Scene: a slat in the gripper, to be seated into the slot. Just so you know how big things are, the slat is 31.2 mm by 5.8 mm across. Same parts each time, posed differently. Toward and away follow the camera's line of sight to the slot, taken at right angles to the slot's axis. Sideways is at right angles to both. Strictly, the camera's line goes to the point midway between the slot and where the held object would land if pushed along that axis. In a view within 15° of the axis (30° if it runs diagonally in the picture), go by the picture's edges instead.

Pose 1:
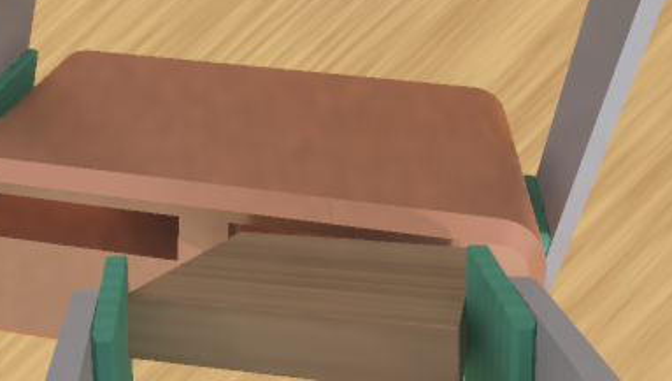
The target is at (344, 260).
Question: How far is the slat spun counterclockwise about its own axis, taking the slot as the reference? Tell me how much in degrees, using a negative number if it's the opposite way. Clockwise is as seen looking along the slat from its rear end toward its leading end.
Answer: +6

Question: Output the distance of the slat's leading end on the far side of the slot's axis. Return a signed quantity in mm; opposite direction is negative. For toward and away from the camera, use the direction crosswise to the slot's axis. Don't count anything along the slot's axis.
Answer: -2

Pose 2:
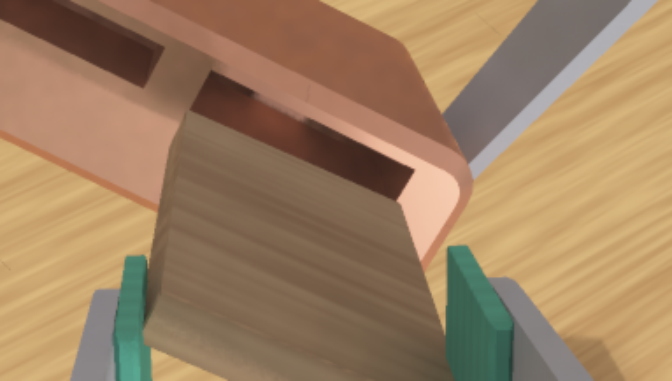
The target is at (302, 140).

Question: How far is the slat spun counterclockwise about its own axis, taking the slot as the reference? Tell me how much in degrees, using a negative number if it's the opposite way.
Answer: +2

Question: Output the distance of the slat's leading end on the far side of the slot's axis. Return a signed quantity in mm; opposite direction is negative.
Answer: +1

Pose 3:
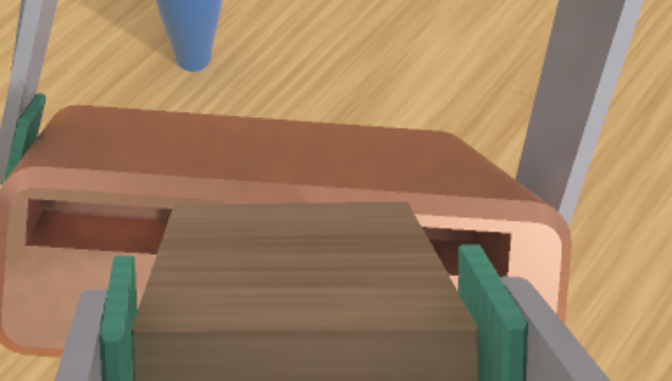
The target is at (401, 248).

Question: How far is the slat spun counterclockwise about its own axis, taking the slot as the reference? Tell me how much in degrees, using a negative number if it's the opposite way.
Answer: +6

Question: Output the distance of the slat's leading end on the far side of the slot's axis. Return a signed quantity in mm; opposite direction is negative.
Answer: -15

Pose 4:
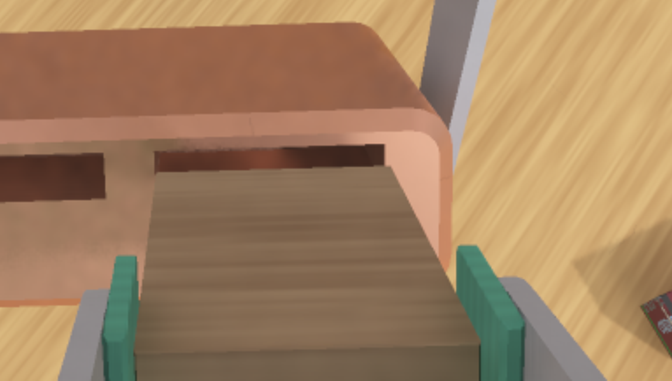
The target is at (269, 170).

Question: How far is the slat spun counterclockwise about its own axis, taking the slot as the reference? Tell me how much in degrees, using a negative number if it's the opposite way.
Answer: 0

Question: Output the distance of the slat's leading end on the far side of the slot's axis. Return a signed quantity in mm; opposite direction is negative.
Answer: 0

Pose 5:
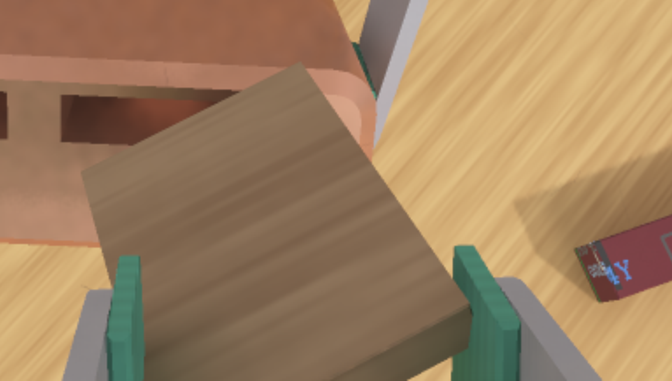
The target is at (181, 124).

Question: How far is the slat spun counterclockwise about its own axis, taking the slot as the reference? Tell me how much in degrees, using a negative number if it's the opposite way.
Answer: +26

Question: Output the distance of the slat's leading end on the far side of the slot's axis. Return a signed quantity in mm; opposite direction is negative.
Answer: -1

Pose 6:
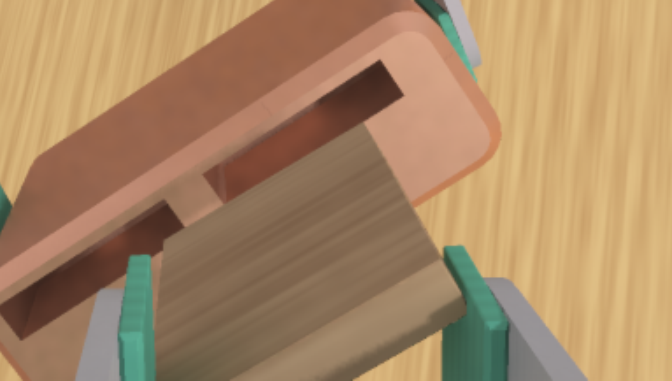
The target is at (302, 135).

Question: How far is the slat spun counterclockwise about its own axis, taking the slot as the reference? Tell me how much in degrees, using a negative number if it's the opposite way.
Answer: -2

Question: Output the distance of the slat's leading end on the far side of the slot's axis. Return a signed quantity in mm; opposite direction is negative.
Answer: +1
